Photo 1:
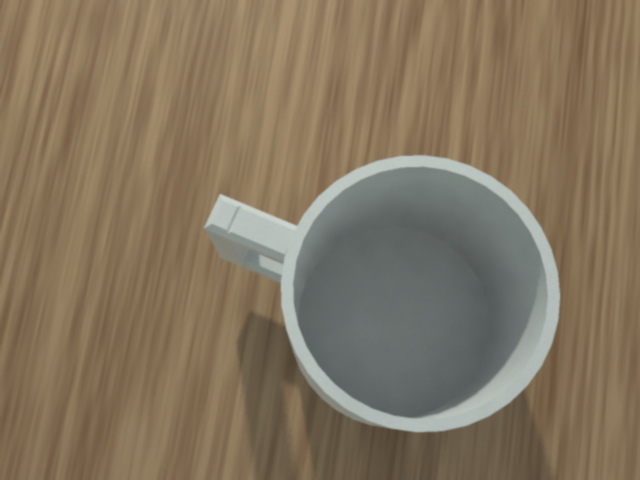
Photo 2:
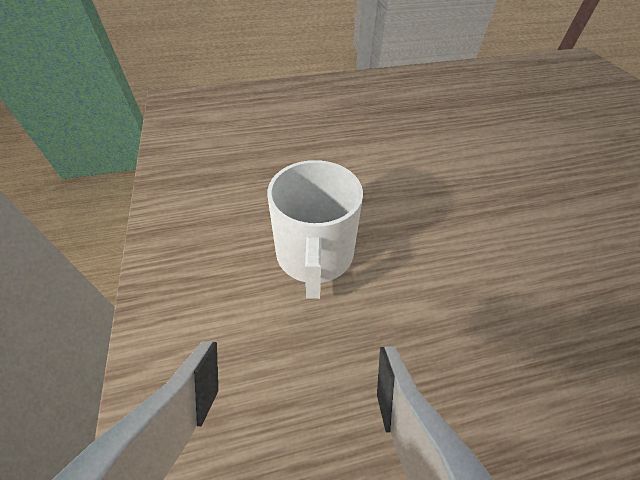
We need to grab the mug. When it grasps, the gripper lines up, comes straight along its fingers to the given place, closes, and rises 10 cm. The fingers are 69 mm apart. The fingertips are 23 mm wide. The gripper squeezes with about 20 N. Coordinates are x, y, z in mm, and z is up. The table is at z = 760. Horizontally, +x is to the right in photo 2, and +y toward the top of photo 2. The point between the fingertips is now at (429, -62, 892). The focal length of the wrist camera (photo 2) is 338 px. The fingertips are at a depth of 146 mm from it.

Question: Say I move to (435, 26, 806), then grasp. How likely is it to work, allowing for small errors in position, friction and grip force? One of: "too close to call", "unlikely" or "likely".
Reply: too close to call
